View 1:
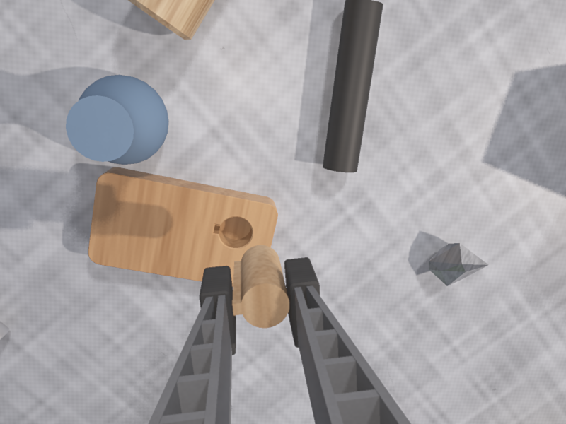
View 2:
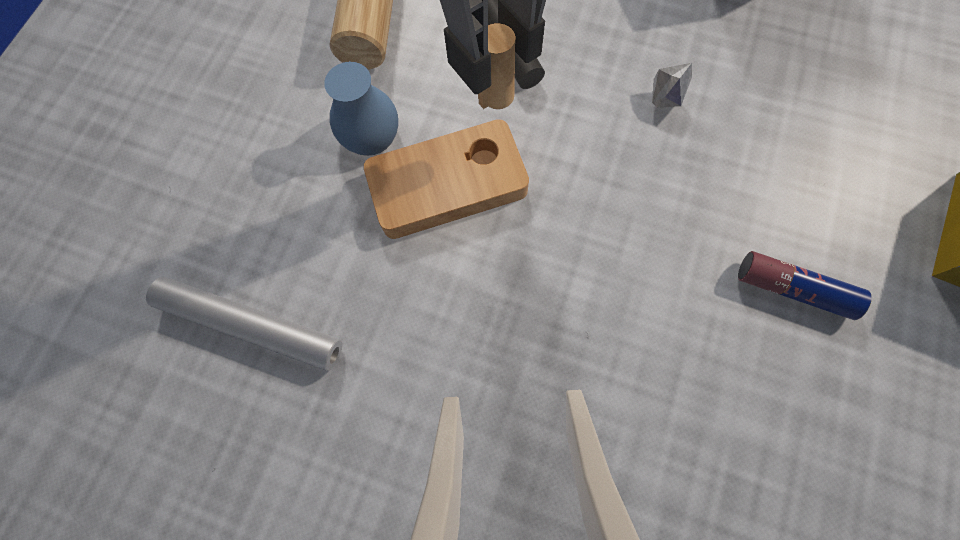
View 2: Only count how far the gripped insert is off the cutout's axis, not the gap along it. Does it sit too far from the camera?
Yes.
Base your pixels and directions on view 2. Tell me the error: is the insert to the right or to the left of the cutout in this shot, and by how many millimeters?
To the right, 7.1 millimeters
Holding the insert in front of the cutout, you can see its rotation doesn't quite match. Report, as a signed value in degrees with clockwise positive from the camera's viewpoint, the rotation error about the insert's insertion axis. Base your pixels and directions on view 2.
-17.1 degrees
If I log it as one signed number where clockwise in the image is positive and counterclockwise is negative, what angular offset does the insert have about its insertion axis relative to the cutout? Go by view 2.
-17.1°
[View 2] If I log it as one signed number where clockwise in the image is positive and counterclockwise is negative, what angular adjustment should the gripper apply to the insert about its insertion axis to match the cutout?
17.1°
